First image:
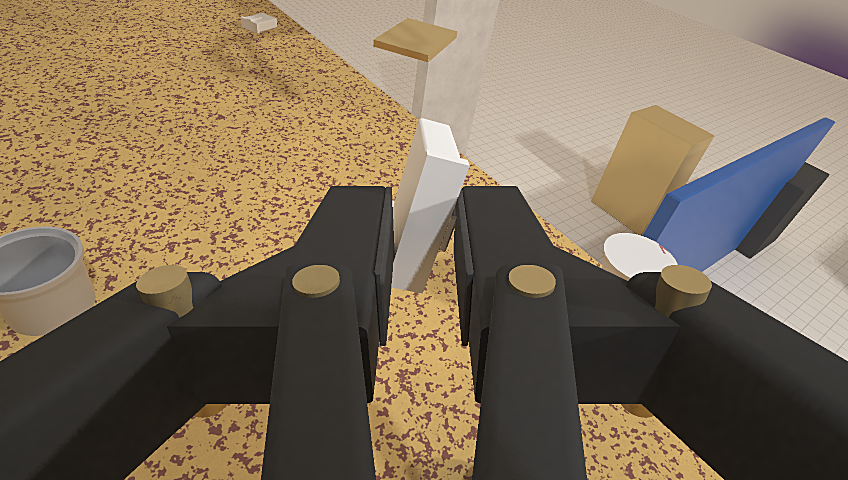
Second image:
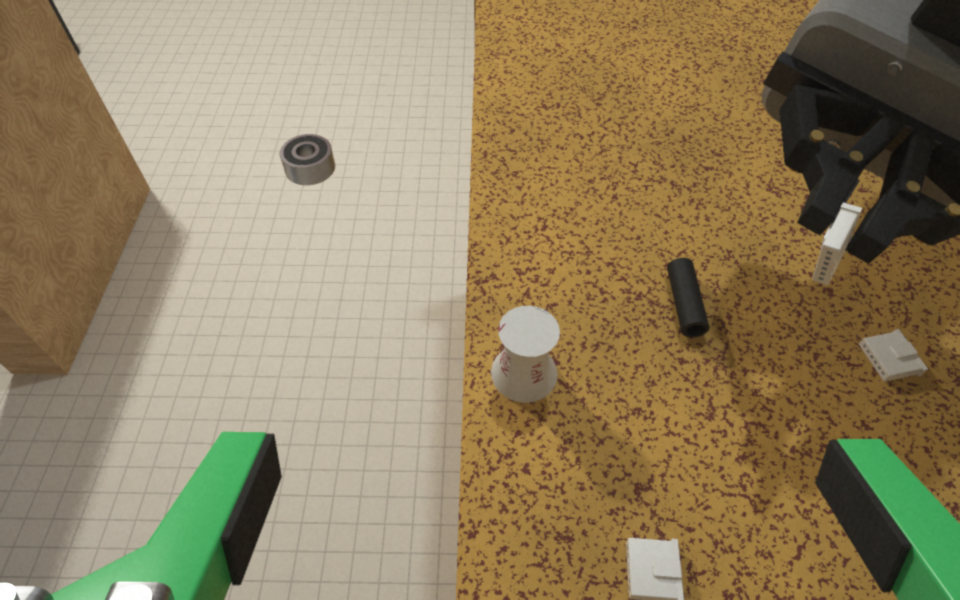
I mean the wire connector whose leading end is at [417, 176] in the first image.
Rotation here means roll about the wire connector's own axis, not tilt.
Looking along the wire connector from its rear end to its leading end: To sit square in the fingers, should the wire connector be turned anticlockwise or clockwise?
Anticlockwise
